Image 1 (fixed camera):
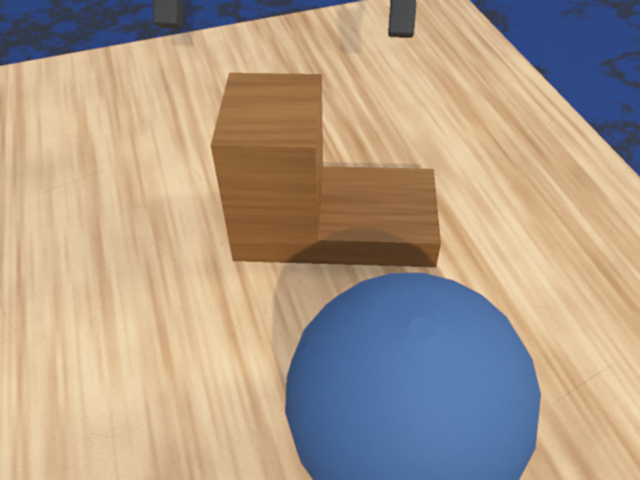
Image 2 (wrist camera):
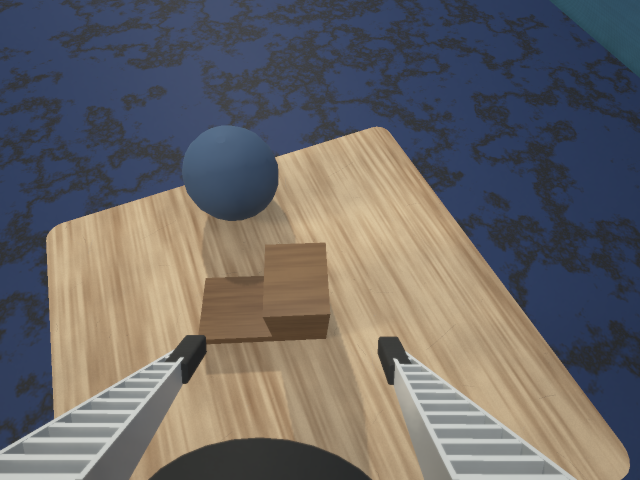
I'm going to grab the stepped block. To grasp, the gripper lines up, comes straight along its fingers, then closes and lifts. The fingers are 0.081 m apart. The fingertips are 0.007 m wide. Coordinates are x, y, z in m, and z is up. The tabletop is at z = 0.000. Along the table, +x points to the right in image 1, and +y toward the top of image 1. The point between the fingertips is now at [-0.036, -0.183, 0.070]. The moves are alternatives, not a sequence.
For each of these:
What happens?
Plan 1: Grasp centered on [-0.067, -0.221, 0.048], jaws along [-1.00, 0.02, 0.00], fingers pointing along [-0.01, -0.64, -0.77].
A finger hits the stepped block on the way in.
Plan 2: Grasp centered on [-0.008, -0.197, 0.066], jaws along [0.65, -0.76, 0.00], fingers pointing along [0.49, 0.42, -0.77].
The fingers miss it, and close on air.
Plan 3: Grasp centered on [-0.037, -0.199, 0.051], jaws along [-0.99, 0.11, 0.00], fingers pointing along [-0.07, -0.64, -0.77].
It's held firmly, and lifts cleanly.
